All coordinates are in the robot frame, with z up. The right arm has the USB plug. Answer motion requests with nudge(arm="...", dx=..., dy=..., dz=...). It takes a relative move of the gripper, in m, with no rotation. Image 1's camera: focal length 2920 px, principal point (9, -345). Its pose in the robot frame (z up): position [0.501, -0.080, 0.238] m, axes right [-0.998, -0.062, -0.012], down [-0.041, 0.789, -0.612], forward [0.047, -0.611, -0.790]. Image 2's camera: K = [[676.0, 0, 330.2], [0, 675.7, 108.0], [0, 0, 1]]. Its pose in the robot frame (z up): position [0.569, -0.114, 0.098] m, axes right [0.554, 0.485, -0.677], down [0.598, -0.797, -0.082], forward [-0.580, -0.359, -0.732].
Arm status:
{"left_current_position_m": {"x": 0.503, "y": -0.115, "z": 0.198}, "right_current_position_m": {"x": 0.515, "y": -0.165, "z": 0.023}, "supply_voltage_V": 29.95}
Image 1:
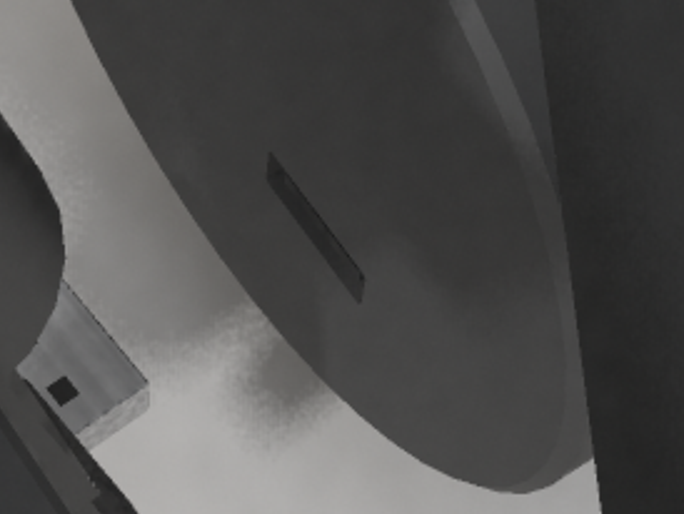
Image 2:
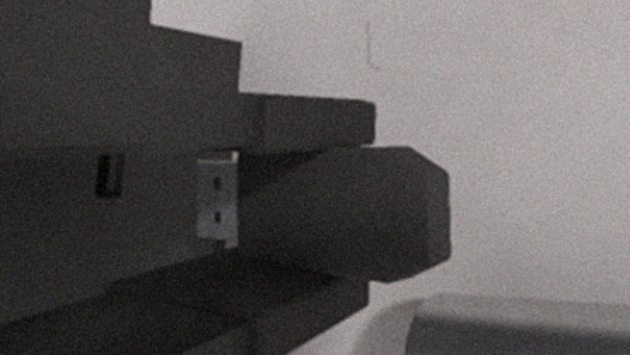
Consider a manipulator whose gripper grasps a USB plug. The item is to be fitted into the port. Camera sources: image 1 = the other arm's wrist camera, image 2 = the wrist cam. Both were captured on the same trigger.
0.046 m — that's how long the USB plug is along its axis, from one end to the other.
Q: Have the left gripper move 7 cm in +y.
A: nudge(arm="left", dx=0.000, dy=0.070, dz=0.000)
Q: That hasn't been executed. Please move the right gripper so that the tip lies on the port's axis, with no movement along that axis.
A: nudge(arm="right", dx=-0.002, dy=0.003, dz=0.009)
